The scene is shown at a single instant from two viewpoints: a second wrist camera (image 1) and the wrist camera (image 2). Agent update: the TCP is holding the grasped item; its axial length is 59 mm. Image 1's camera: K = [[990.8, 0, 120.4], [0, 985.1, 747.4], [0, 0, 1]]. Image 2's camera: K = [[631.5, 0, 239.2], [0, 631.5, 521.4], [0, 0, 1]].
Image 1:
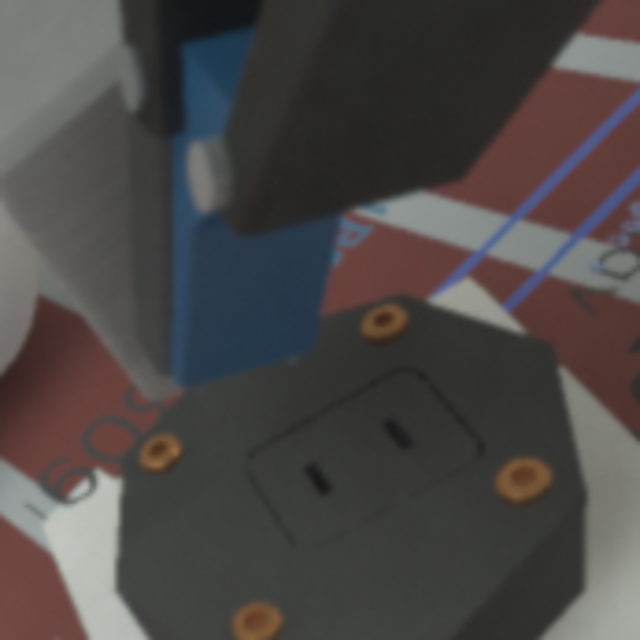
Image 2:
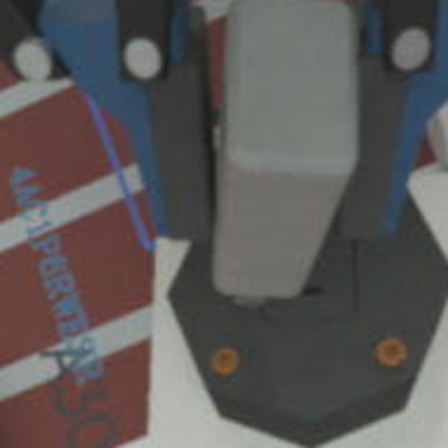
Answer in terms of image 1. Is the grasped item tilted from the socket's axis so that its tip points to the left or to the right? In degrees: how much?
Right, 4°
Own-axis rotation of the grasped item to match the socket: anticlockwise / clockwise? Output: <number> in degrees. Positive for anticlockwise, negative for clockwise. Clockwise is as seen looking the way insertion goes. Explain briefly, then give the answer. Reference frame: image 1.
Across its tip, its midline runs from [203, 405] to [288, 344]
Matched to the socket, that would run from [203, 405] to [288, 344]
So it's rolled about 0°
Answer: 0
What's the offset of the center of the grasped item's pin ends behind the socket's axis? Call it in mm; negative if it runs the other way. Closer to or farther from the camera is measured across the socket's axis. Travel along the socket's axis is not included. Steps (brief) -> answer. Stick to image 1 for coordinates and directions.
Image 1: tip at [245, 375], socket at [357, 456]
Image 2: tip at [250, 274], socket at [308, 267]
Let g be the gap along the axis, d the offset away from image 1's camera, and s the offset to the right in image 1
s ≈ -11.3 mm
In image 1 it looks 15.7 mm out along the axis: 0.69 g + 0.72 d + 0.04 s = 15.7
In image 2 it looks -13.1 mm across the axis (right is positive): -0.96 d + 0.27 s = -13.1
Solving: g = 12.5 mm, d = 10.5 mm
Answer: 10.5
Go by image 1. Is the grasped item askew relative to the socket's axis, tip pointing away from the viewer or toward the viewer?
Away
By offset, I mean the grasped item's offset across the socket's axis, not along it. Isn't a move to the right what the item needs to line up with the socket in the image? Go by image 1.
Yes
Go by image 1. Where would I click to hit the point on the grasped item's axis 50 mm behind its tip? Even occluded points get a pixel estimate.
[96, 103]
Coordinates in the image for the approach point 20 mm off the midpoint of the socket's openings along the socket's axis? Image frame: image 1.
[329, 349]
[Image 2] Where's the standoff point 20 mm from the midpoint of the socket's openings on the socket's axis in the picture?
[304, 213]
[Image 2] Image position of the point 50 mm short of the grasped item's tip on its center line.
[283, 123]
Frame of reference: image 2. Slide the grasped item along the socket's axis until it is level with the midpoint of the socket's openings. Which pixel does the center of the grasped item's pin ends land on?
[256, 303]
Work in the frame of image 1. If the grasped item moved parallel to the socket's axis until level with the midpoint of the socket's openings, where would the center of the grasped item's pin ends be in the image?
[267, 436]
